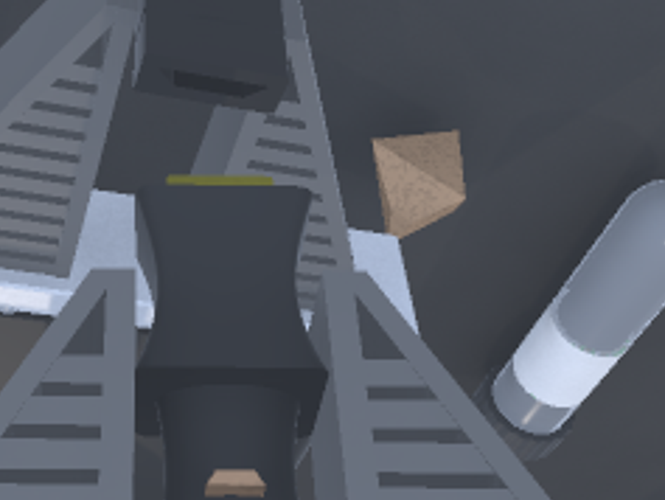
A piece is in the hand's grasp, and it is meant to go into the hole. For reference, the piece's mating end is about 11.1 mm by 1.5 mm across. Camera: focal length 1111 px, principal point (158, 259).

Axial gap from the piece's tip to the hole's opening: 16.0 mm
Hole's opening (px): (211, 84)
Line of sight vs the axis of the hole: 45°

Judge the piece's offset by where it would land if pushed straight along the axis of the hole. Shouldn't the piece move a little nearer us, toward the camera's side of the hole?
No

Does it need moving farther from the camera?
Yes.

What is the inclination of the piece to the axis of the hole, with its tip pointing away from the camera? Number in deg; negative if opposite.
-1

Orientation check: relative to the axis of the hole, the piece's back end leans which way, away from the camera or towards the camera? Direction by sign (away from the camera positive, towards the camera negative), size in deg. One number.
1

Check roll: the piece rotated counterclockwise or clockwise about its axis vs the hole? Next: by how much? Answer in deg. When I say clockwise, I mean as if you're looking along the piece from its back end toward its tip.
Counterclockwise, 13°

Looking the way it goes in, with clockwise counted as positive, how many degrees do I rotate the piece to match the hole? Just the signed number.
+13
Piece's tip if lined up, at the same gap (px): (215, 191)
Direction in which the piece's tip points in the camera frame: [0.00, -0.81, 0.58]
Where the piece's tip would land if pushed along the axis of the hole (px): (215, 72)
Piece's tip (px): (219, 180)
